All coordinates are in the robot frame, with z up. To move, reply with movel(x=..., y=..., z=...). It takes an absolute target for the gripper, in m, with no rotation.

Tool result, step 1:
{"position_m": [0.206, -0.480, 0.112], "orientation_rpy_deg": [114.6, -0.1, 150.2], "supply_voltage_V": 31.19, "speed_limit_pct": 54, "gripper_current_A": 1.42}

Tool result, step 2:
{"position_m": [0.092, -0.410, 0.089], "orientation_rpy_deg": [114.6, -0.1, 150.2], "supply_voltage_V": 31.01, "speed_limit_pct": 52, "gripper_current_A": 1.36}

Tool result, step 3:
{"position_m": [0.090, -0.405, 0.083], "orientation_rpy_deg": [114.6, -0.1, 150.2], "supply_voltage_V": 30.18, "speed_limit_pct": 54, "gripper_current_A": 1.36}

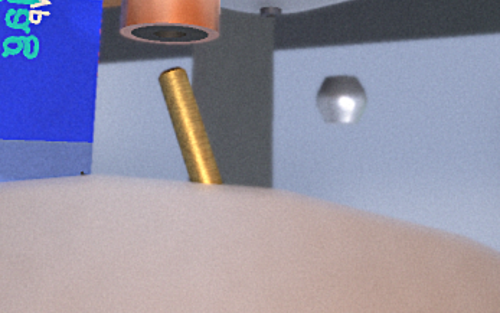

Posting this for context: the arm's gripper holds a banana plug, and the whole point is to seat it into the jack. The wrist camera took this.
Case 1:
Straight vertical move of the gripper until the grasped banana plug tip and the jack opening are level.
movel(x=0.090, y=-0.405, z=0.078)
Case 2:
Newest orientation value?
[114.6, -0.1, 150.2]
